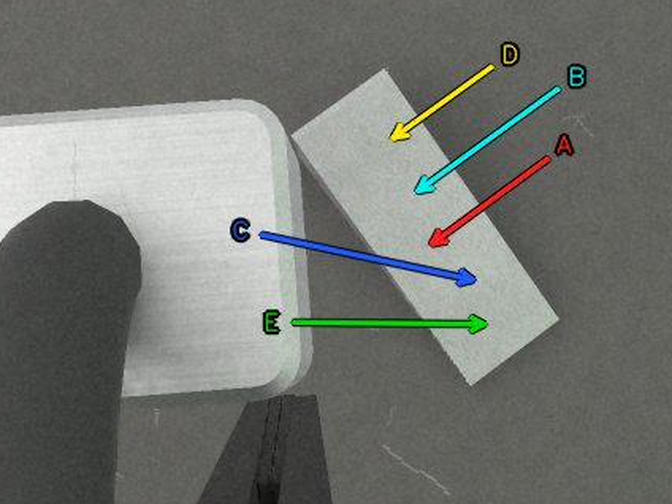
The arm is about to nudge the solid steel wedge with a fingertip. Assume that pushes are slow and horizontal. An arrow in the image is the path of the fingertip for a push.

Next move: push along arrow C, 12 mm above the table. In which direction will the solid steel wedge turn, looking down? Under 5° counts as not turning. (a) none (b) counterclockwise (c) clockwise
b
